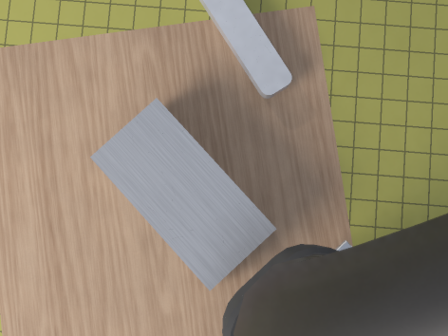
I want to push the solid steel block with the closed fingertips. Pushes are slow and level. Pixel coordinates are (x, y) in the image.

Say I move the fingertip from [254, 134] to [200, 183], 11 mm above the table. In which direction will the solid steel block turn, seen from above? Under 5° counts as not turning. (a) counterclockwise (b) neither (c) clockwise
b
